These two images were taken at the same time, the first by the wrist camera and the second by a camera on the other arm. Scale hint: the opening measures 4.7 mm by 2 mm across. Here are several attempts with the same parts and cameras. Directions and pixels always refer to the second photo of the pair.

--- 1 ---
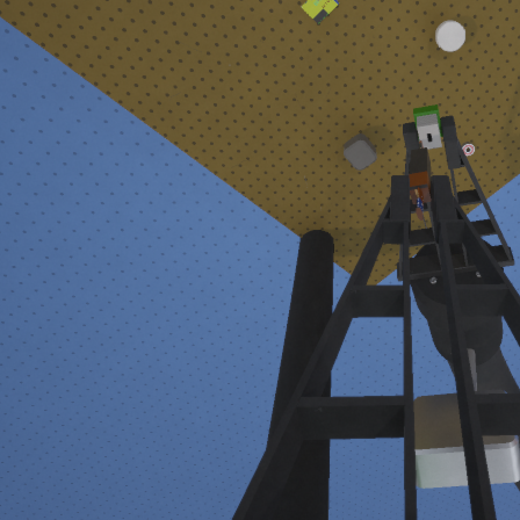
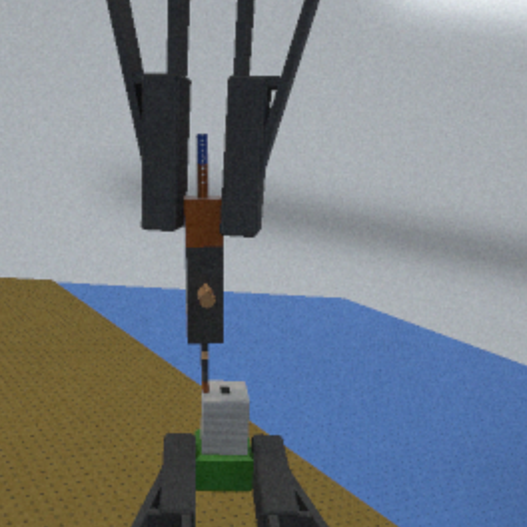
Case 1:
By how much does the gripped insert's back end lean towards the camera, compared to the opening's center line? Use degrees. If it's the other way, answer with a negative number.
0
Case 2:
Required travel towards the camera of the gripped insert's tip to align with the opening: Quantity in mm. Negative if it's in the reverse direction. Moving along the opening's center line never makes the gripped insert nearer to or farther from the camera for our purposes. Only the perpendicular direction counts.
-2.6

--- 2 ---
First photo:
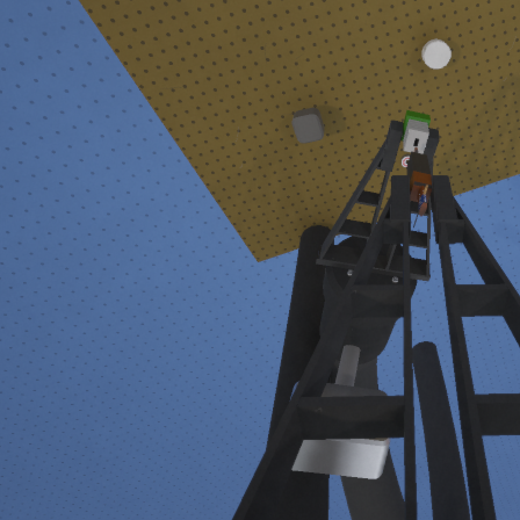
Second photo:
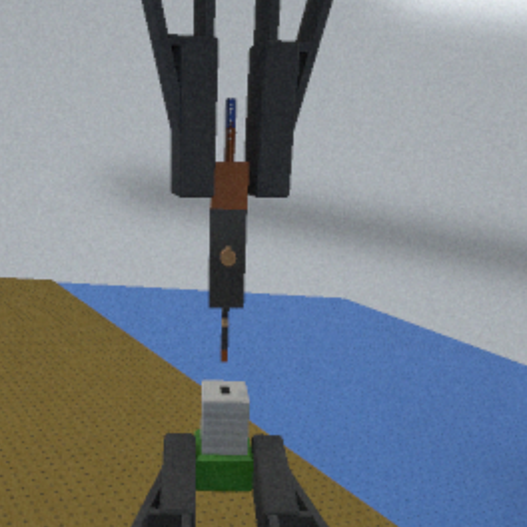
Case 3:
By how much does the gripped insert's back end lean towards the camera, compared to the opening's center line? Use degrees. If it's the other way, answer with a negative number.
-6
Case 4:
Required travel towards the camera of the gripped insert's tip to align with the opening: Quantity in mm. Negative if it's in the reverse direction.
-1.1

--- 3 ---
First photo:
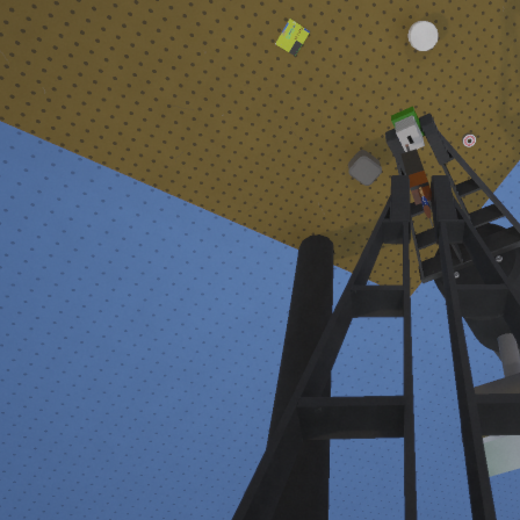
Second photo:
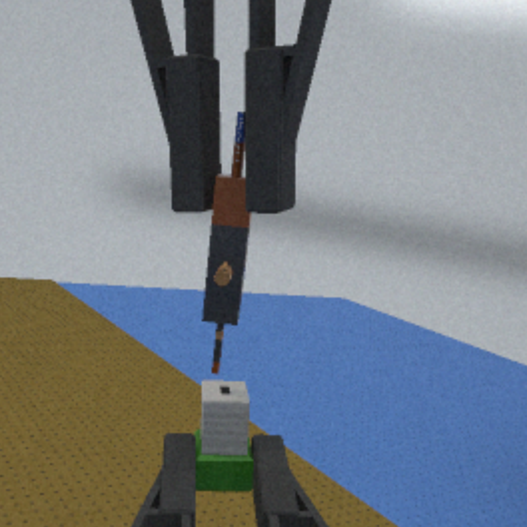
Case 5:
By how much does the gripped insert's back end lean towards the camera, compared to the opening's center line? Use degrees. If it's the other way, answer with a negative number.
0
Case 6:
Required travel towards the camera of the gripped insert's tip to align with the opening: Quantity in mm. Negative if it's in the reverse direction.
-1.2

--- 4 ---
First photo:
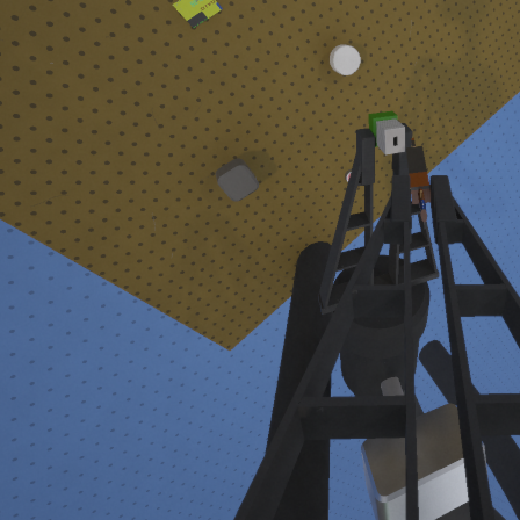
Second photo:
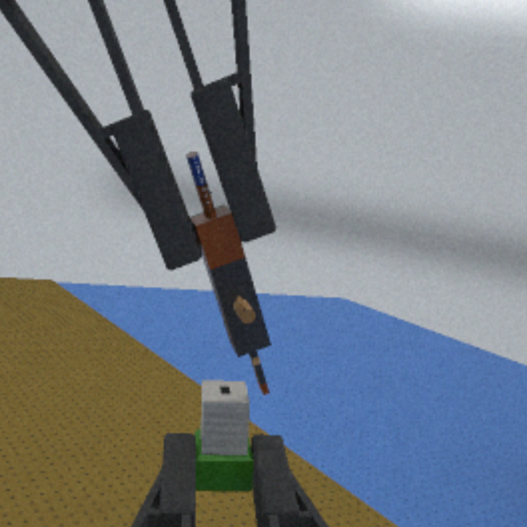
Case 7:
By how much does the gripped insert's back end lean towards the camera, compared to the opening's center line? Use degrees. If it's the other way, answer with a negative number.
10
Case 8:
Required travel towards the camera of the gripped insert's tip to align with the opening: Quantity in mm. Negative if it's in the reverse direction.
-0.4

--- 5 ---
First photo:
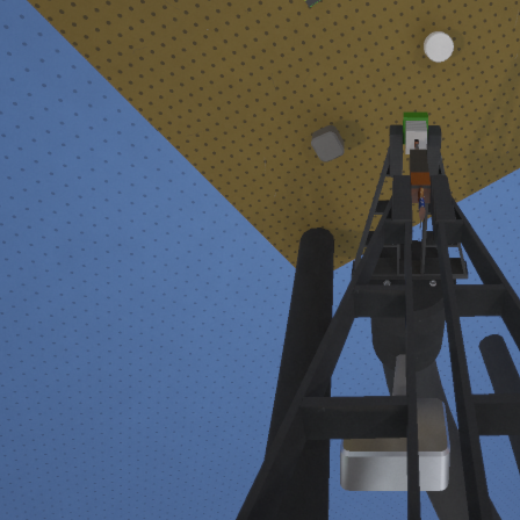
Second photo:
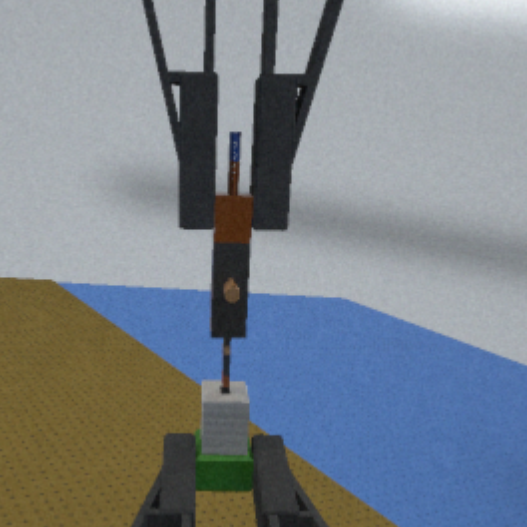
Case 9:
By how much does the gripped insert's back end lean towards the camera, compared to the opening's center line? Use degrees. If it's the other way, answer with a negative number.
0
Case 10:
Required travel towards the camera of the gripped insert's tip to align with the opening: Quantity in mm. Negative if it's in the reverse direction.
0.0
